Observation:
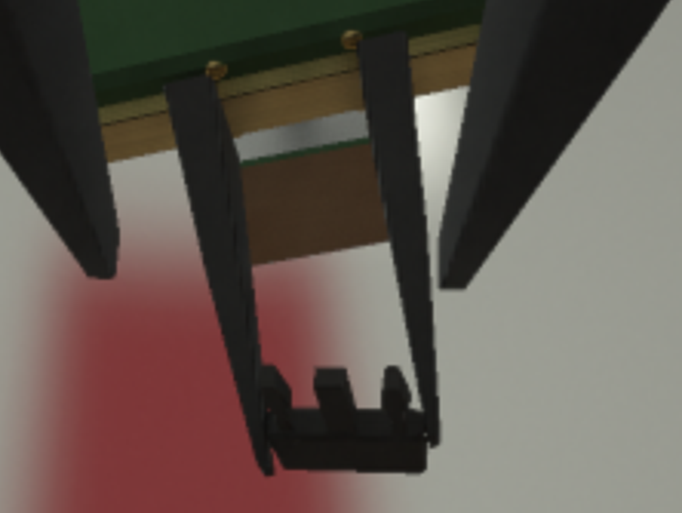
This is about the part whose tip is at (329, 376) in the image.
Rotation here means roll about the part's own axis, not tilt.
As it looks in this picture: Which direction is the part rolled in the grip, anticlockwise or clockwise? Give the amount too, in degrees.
12 deg clockwise
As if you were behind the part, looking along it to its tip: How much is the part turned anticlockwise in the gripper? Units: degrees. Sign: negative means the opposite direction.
12
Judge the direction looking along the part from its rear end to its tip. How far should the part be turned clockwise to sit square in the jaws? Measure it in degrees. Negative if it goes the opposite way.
12
